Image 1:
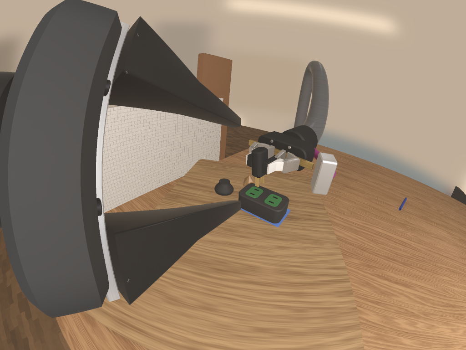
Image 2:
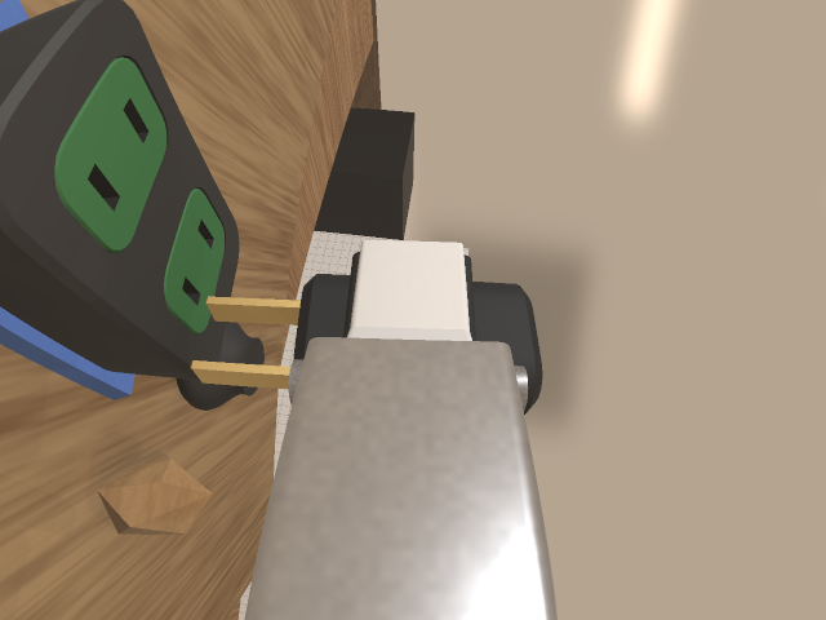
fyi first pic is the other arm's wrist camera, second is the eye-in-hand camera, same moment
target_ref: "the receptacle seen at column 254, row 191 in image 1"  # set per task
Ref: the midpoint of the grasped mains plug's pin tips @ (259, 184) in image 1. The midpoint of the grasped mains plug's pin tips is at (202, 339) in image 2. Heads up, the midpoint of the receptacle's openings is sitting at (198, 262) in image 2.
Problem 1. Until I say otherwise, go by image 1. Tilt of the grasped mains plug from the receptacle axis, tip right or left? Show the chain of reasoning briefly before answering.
Tip at (259, 184)
50 mm back along its center line: (259, 154)
If it were straight, that would be at (262, 155)
The difference has a component of 3.2 px left
At about 0.71 px/mm, that's 3.2 / 0.71 = 4.5 mm
Its rear end leans asin(4.5 / 50) = 5° that way, so its tip points right
Final answer: Right

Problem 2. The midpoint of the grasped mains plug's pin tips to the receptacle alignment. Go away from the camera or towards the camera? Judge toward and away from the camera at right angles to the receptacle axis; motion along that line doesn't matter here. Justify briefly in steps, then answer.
Image 1: tip at (259, 184), receptacle at (254, 191)
Image 2: tip at (202, 339), receptacle at (198, 262)
Let g be the gap along the axis, d the offset away from image 1's camera, and s the offset to the right in image 1
s ≈ 6.7 mm
In image 1 it looks 11.7 mm out along the axis: 0.81 g + 0.59 d - 0.01 s = 11.7
In image 2 it looks 13.7 mm across the axis (down is positive): 1.0 d - 0.04 s = 13.7
Solving: g = 4.4 mm, d = 14.0 mm
Final answer: Towards

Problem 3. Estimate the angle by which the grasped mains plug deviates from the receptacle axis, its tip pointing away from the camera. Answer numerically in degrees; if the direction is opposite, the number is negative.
-1

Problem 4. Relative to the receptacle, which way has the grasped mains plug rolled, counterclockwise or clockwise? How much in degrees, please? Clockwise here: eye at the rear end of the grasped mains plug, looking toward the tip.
8° clockwise
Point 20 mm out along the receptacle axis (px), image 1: (255, 180)
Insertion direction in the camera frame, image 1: [-0.02, 0.85, 0.52]
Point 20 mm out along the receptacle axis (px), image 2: (296, 262)
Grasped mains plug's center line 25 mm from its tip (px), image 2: (339, 346)
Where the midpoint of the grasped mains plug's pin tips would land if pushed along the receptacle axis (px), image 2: (182, 338)
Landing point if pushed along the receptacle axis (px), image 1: (259, 187)
